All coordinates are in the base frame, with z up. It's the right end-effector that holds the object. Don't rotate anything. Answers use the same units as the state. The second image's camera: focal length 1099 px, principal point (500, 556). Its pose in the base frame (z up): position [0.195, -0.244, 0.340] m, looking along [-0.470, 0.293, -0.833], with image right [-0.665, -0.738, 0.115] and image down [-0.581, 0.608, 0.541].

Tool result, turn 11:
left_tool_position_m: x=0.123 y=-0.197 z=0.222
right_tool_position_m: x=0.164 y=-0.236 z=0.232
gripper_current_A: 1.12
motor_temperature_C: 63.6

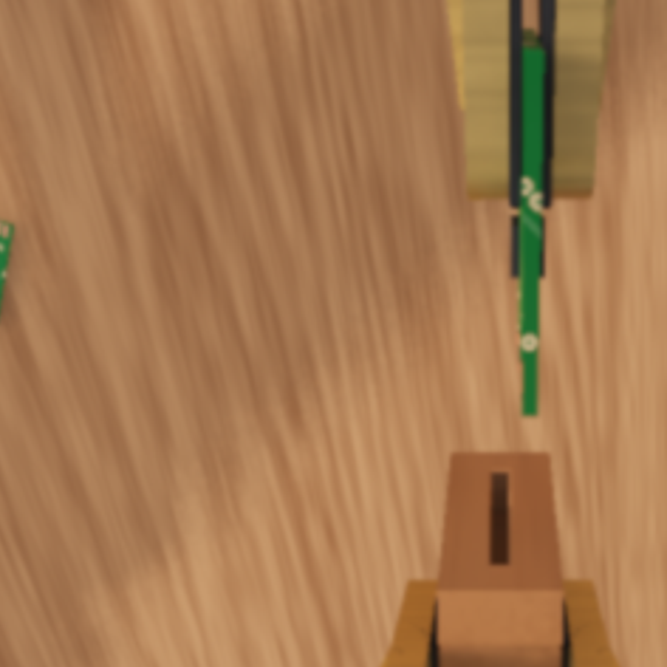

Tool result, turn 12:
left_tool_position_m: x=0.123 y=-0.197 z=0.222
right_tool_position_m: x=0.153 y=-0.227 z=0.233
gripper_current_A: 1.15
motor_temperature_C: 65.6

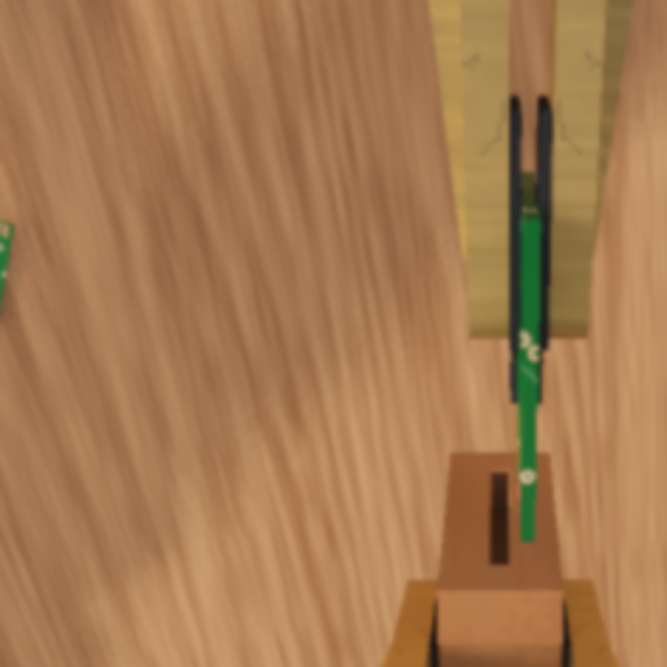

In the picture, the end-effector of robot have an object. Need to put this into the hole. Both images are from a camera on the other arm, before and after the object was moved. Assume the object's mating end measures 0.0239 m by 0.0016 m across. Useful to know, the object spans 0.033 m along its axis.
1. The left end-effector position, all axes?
x=0.123 y=-0.197 z=0.222
